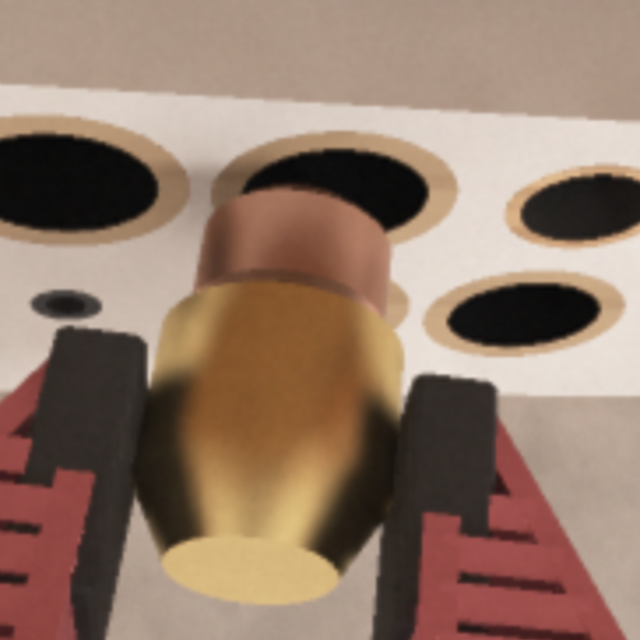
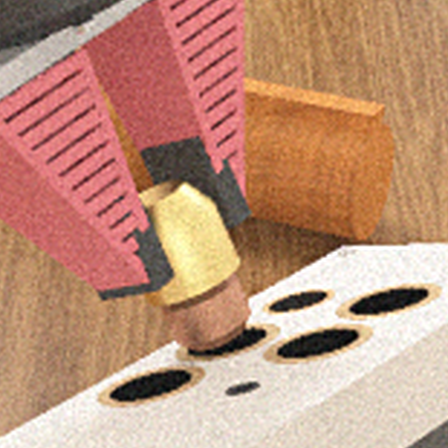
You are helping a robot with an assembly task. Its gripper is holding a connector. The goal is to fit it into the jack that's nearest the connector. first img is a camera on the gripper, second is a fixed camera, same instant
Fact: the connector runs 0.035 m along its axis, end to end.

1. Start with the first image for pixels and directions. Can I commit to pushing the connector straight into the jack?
Not yet. Tilt the connector's tail end 8 degrees to the right and 7 degrees further from the camera, pivoting on its tip. Shift the connector 3 mm to the right and 1 mm nearer to the camera. Then slide it straight in.
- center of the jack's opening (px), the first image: (335, 197)
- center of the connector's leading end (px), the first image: (301, 224)
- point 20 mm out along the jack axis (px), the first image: (342, 389)
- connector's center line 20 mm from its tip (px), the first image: (274, 407)
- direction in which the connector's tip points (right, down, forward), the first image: [0.04, -0.81, 0.59]
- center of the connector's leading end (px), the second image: (218, 336)
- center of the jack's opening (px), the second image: (227, 342)
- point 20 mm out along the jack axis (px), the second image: (206, 256)
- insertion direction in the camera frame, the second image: [0.24, 0.93, 0.27]
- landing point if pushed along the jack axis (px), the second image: (221, 347)
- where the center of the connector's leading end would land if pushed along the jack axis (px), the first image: (301, 201)
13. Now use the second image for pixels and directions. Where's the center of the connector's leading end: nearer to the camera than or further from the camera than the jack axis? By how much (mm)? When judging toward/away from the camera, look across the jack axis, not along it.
nearer, 3 mm
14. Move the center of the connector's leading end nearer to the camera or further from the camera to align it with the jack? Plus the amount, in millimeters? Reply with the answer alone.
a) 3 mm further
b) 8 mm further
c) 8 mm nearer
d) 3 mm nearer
a
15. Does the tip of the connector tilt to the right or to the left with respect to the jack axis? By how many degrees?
right, 10 degrees
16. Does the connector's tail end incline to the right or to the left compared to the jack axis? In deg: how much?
left, 10 degrees
